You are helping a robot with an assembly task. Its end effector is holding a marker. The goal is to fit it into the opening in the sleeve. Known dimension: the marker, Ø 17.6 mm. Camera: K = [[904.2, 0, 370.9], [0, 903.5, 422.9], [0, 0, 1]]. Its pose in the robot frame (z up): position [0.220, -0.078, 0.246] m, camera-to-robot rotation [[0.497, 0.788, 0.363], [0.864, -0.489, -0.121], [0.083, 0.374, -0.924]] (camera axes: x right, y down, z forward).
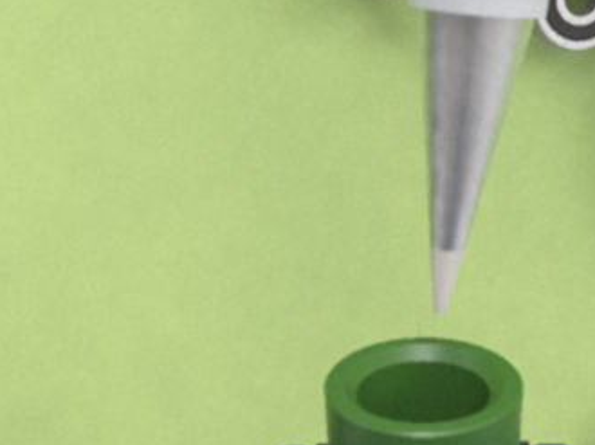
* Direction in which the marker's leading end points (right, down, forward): [-0.08, 0.87, 0.48]
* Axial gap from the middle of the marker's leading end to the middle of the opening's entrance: 8.2 mm

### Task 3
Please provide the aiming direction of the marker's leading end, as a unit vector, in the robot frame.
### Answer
[0.82, -0.55, -0.12]
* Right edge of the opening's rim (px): (490, 380)

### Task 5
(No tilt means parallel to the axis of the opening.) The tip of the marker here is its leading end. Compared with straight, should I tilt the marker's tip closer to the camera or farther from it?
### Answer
Farther from the camera.

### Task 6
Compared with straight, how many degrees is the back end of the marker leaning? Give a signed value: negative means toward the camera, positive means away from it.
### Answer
+3.5°
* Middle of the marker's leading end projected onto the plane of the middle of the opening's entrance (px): (438, 361)

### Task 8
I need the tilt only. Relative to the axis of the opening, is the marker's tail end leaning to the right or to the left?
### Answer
Right

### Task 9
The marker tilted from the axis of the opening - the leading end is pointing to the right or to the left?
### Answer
Left
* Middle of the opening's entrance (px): (423, 380)

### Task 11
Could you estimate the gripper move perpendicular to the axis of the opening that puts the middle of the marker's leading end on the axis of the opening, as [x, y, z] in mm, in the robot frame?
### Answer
[-0.6, -3.3, 5.6]

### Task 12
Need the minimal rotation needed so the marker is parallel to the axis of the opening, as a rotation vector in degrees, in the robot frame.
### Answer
[2, 2, 6]
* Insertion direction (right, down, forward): [0.03, 0.85, 0.53]

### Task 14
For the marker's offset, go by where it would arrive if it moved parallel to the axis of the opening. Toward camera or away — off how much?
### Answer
6.1 mm away from the camera.

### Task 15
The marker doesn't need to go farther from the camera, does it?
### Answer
No, it doesn't.
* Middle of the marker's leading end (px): (439, 312)
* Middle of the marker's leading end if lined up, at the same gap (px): (423, 330)
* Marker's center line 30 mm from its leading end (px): (464, 103)

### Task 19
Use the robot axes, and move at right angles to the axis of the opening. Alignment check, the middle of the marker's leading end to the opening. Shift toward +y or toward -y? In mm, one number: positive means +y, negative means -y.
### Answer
-3.3
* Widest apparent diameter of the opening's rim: 135 px
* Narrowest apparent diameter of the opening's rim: 66 px
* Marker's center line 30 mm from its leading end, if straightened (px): (441, 104)
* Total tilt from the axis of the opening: 7.0°
